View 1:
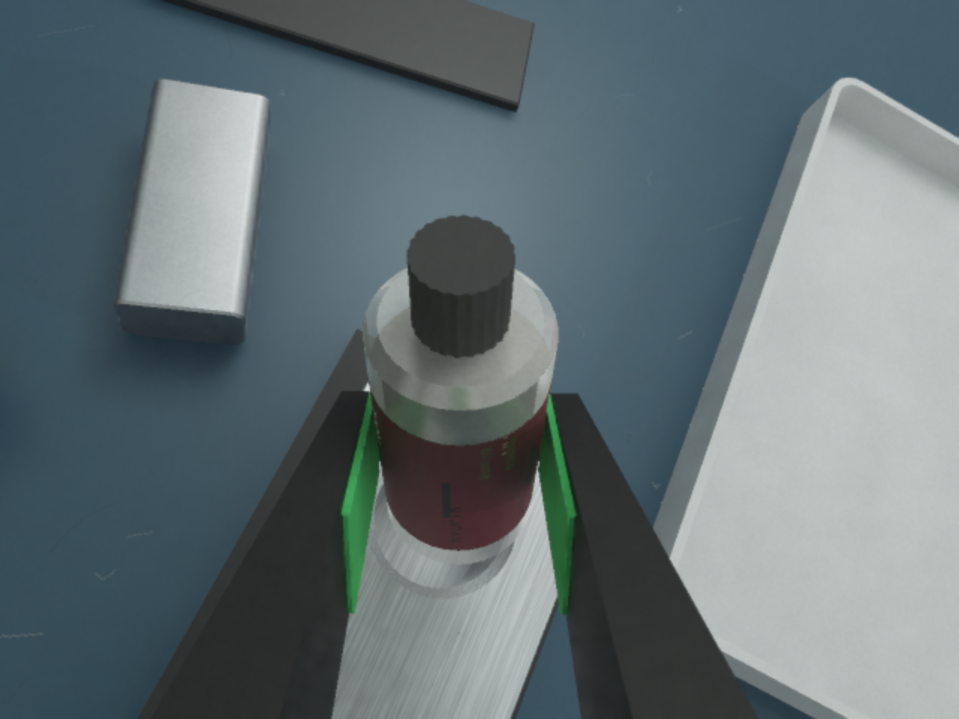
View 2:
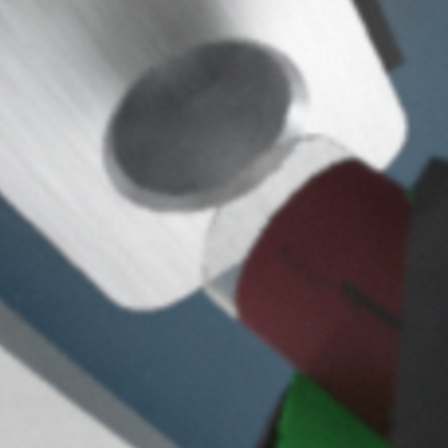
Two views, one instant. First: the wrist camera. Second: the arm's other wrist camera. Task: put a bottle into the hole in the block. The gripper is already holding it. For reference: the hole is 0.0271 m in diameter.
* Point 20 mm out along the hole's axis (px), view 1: [467, 500]
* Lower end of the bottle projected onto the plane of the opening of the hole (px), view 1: [437, 515]
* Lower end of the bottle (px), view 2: [265, 212]
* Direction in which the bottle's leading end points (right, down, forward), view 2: [-0.74, -0.53, 0.41]
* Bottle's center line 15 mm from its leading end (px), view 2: [351, 278]
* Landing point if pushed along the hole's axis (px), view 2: [215, 125]
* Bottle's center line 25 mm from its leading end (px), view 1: [459, 428]
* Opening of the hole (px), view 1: [443, 516]
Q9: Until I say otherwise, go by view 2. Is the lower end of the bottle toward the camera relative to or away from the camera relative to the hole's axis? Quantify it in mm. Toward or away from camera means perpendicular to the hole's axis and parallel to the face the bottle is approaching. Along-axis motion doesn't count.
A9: 0.3 mm toward
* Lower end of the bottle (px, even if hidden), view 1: [458, 500]
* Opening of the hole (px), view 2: [208, 131]
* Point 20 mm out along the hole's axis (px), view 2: [263, 227]
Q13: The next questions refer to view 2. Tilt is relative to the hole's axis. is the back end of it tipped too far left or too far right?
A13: right
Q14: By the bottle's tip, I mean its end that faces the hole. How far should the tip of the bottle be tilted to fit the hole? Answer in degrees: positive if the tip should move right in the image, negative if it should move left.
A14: +19°
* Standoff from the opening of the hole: 18.1 mm
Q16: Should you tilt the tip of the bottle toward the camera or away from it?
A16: away
